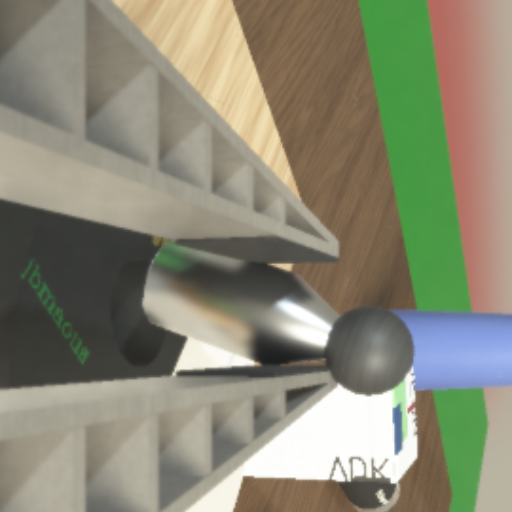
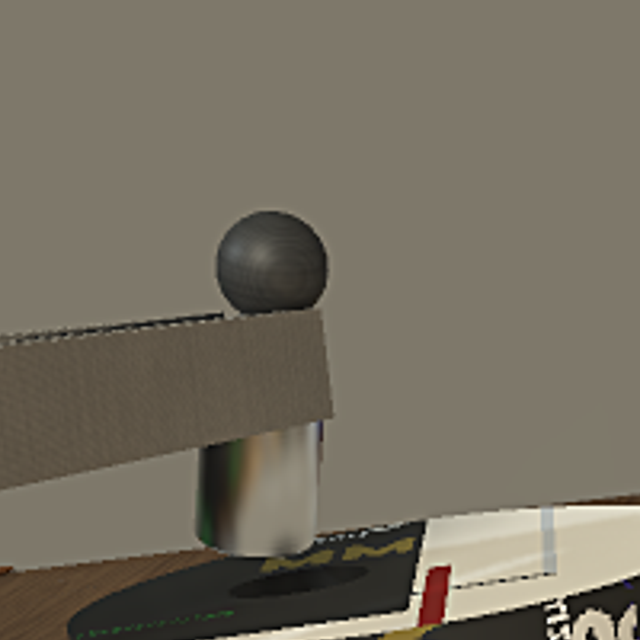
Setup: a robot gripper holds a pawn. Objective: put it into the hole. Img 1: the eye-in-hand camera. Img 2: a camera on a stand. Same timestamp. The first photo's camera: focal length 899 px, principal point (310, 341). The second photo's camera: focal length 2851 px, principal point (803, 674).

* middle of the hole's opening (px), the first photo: (140, 312)
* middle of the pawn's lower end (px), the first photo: (167, 279)
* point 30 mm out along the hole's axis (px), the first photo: (296, 309)
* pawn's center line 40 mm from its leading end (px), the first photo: (377, 353)
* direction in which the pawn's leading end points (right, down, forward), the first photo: [-0.90, -0.32, 0.30]
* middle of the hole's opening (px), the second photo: (298, 581)
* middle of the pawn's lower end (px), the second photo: (254, 536)
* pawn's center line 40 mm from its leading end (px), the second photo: (272, 256)
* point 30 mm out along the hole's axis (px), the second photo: (260, 364)
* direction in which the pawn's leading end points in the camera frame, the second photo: [-0.14, 0.90, 0.41]
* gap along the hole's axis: 6.5 mm
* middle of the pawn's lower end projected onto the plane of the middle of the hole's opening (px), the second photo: (262, 583)
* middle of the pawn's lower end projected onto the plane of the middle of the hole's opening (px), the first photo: (135, 280)

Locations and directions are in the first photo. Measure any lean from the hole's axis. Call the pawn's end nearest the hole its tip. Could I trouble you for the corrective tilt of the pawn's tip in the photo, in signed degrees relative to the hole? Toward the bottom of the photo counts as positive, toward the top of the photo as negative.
+19°

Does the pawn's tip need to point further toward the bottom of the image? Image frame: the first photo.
Yes

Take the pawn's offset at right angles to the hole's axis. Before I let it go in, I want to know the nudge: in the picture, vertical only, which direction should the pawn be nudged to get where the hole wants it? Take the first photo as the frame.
Down

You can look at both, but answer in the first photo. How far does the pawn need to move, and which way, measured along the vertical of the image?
5.7 mm toward the bottom

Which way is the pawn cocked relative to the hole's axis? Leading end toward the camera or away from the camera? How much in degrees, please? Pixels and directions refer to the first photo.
0°

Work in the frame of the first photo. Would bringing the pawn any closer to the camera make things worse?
Yes

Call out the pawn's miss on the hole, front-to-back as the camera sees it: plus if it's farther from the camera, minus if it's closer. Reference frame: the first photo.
-1.4 mm
